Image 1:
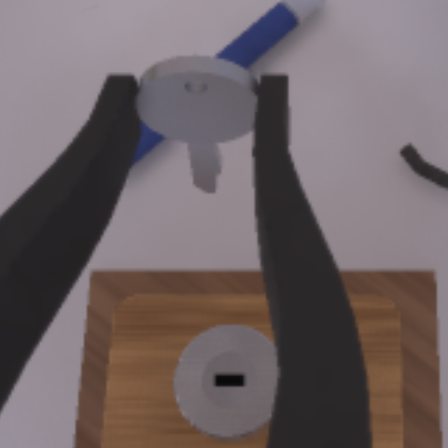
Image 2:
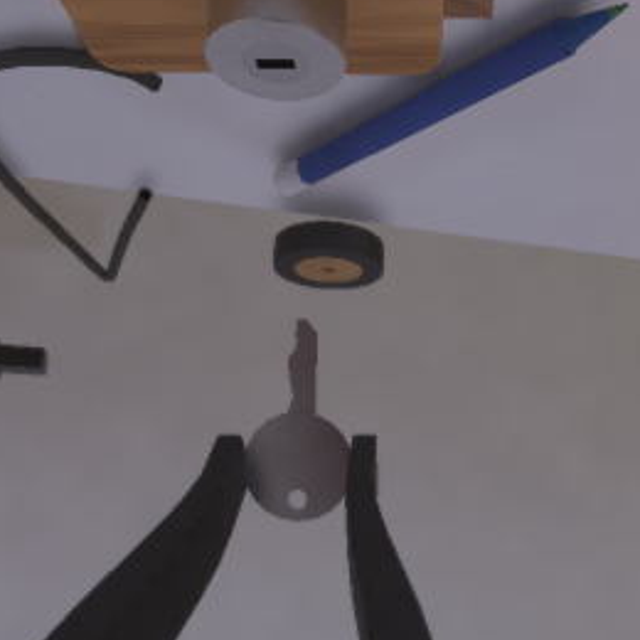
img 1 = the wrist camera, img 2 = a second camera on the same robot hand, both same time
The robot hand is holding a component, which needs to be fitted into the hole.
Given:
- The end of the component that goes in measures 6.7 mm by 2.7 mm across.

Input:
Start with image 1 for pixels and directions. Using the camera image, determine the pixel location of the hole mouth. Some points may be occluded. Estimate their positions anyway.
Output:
(229, 380)
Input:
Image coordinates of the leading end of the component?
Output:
(211, 187)
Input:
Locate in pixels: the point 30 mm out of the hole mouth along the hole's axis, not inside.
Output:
(216, 360)
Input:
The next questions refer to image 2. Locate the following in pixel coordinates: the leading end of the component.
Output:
(303, 319)
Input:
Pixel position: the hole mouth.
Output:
(275, 63)
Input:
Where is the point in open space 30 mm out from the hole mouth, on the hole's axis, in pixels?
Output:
(268, 217)
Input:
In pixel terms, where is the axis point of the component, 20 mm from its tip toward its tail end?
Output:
(300, 414)
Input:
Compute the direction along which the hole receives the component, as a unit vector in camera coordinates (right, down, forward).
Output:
[0.01, -0.98, 0.20]
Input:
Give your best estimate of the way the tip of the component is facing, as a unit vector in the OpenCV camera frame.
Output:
[0.03, -1.00, -0.04]
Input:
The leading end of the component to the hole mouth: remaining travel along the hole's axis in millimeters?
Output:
37.3 mm
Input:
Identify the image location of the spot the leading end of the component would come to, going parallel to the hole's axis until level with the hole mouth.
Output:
(309, 156)
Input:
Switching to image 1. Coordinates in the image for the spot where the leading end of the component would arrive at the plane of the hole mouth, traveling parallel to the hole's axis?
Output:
(227, 233)
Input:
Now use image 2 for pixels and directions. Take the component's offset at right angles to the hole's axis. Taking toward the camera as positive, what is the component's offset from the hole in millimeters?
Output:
-33.5 mm
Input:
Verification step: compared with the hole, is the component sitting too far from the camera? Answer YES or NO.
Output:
YES
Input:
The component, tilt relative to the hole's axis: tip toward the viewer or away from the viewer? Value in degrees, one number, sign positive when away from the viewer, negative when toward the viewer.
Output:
-13.5
